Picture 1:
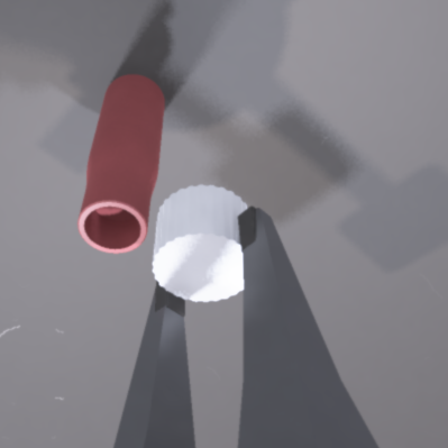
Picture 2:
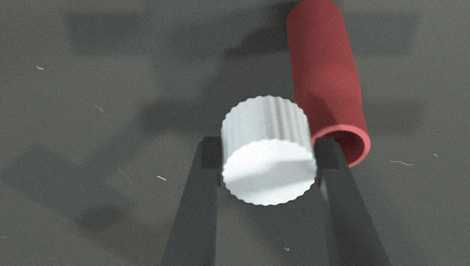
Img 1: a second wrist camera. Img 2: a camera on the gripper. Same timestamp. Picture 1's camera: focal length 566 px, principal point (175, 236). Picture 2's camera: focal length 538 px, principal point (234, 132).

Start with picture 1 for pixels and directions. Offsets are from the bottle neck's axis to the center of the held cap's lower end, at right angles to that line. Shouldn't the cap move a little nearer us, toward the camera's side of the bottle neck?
No
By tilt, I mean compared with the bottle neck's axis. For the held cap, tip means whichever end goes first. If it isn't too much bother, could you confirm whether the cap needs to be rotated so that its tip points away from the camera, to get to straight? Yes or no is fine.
Yes
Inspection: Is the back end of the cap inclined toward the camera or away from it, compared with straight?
The back end is inclined 3° away from the camera.
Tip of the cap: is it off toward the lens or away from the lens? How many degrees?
Toward the lens, 3°
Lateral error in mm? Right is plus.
27.6 mm
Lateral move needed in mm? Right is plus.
-27.6 mm
